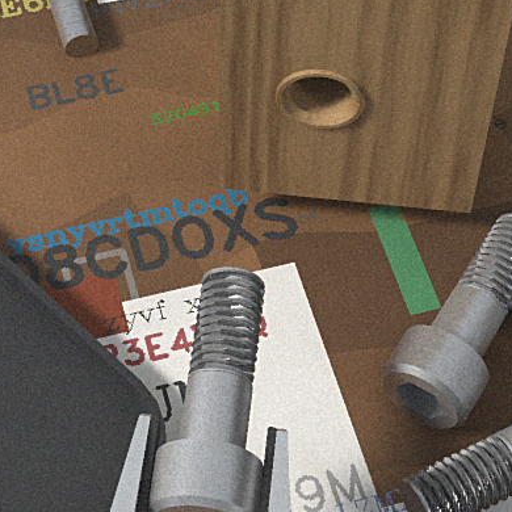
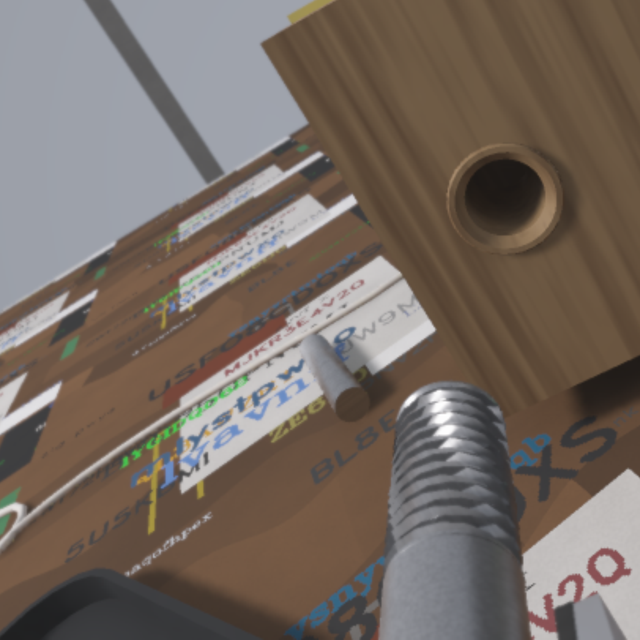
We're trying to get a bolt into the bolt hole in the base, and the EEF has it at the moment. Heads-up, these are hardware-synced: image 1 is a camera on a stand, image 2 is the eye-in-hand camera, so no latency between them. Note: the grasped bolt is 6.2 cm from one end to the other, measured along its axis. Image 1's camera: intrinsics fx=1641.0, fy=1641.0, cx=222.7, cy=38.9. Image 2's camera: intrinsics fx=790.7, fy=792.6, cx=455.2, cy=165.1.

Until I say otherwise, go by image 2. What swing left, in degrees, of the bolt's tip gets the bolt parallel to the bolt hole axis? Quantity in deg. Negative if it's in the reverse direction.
-1
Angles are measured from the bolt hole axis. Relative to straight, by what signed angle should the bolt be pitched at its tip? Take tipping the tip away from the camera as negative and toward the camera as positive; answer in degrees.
-3°
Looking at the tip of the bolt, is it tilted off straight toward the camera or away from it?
Toward
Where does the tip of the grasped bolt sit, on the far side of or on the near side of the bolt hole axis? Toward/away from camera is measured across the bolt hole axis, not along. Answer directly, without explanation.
far side
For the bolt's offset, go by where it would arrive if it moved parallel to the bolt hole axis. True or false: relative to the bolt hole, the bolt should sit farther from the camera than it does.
False
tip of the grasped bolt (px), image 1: (233, 281)
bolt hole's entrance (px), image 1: (320, 101)
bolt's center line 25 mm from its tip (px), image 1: (221, 374)
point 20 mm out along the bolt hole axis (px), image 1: (314, 163)
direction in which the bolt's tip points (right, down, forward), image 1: [0.12, -0.79, 0.60]
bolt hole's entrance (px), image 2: (505, 201)
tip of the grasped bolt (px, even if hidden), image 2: (450, 424)
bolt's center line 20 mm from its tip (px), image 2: (452, 534)
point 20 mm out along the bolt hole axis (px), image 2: (512, 239)
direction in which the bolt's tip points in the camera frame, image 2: [-0.02, -0.34, 0.94]
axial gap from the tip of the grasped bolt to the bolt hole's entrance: 52 mm
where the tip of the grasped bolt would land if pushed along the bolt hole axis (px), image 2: (451, 271)
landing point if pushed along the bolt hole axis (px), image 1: (255, 114)
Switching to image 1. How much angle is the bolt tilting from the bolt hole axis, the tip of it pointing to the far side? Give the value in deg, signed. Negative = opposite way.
-3
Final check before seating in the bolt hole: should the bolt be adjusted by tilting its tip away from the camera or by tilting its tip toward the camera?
It should be adjusted by tilting its tip 3° away from the camera.
